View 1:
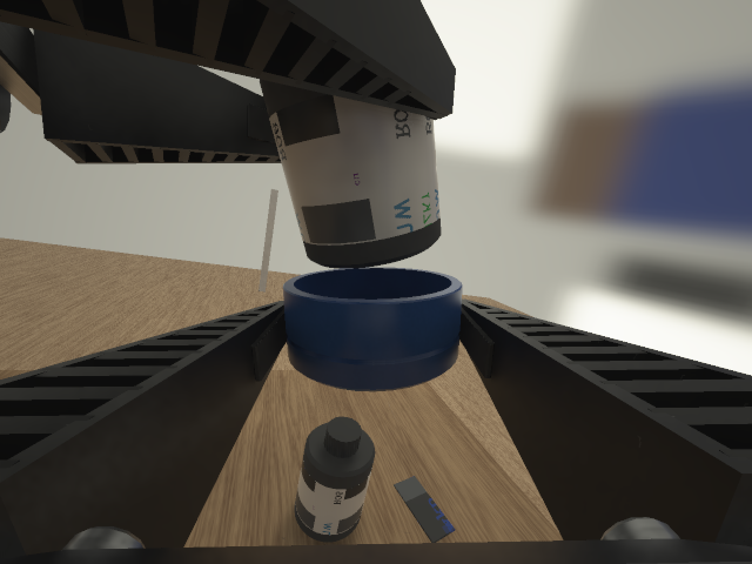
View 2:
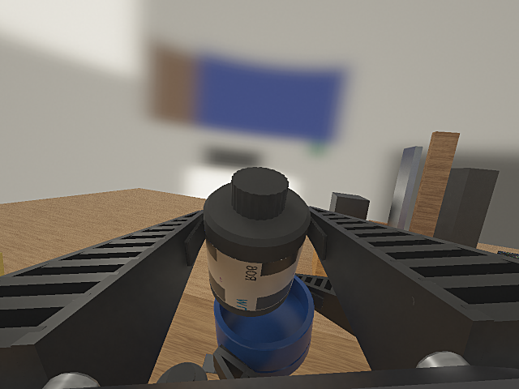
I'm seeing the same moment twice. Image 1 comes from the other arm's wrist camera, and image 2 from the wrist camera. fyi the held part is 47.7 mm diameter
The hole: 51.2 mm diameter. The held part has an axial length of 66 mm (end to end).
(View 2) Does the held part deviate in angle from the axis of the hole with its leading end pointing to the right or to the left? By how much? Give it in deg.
Left, 5°

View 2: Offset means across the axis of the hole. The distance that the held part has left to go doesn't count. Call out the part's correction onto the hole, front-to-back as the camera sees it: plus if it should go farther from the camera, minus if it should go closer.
-6 mm

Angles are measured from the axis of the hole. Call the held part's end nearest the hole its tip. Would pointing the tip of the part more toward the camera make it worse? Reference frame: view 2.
No

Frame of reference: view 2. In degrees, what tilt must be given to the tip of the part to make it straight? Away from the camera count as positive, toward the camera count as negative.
-14°
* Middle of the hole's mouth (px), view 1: (372, 279)
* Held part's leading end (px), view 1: (373, 245)
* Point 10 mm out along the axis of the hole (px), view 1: (372, 249)
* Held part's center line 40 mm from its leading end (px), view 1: (352, 119)
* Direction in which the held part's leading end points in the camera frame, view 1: [0.16, 0.90, 0.39]
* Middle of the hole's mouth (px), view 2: (263, 297)
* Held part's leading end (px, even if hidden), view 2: (250, 275)
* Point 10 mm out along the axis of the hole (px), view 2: (263, 283)
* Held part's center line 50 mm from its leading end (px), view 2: (257, 209)
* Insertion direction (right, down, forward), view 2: [0.00, 0.95, 0.32]
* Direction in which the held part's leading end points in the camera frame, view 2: [-0.08, 0.83, 0.54]
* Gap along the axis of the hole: 11 mm
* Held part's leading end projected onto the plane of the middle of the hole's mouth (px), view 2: (251, 289)
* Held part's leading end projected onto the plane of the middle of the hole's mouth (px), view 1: (374, 274)
